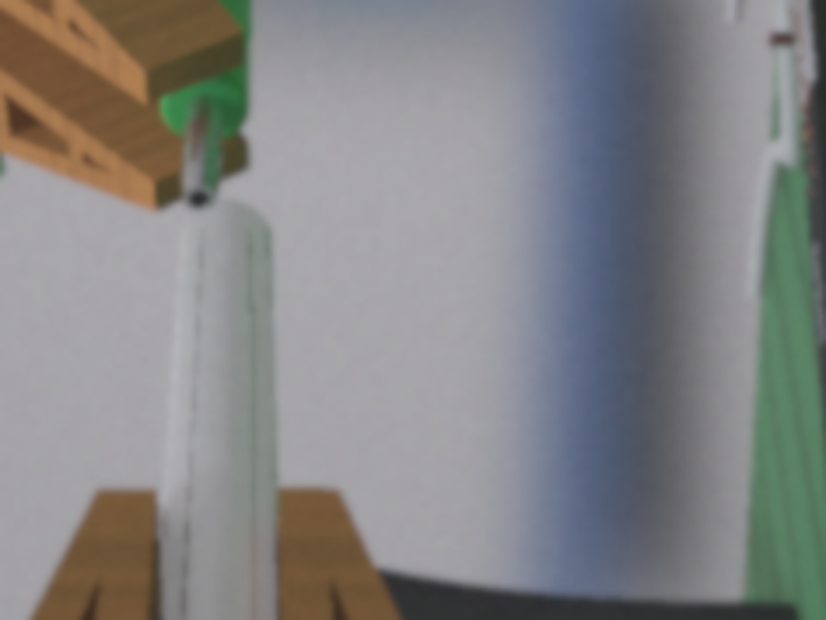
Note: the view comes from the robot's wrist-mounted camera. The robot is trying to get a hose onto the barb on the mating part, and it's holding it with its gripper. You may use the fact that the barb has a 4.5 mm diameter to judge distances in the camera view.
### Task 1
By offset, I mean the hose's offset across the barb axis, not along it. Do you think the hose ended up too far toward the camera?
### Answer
Yes
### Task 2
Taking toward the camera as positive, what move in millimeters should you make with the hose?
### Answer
-6 mm
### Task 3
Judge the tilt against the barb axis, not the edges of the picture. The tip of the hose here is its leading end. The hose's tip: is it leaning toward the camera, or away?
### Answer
away
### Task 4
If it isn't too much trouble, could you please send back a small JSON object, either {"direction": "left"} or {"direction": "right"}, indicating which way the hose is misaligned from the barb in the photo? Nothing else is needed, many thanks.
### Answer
{"direction": "right"}
